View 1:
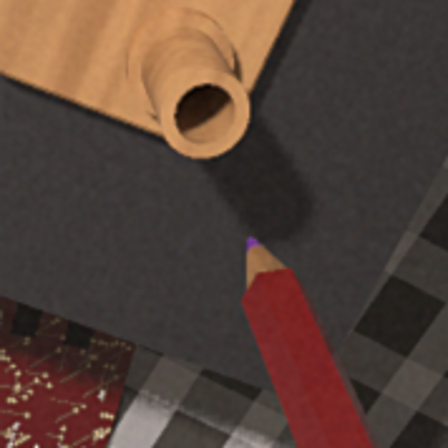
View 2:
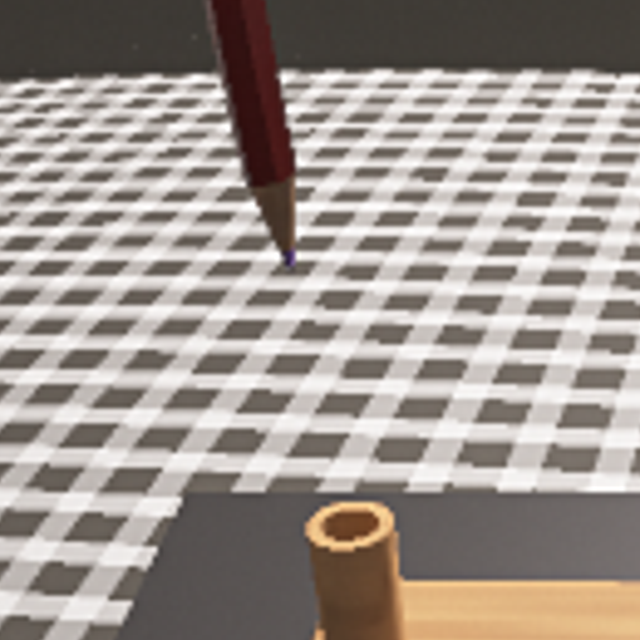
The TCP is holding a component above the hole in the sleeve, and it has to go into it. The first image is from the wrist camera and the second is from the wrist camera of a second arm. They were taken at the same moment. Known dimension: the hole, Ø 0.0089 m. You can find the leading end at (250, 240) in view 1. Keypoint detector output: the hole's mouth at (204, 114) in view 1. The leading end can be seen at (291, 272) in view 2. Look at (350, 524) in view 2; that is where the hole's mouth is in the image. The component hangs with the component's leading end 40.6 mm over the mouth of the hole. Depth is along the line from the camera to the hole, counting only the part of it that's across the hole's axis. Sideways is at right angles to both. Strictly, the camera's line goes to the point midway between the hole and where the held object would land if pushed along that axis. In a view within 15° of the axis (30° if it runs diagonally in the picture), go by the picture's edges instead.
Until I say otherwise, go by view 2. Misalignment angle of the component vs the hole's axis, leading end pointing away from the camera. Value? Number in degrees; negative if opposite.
2
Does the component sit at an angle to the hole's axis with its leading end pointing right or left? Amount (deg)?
right, 5°
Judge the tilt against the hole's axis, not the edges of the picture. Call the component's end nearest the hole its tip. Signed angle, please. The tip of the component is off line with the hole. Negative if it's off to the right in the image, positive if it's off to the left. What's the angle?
-5°
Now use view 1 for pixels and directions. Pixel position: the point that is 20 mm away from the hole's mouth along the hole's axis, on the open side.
(226, 156)
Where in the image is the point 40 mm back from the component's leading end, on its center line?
(325, 416)
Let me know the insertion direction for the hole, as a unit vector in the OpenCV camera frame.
[-0.01, -0.51, 0.86]
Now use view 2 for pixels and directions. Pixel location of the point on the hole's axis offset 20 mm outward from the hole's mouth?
(335, 403)
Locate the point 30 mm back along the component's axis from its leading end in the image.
(246, 62)
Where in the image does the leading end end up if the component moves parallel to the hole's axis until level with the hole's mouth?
(323, 529)
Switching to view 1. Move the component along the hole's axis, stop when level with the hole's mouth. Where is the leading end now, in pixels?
(202, 141)
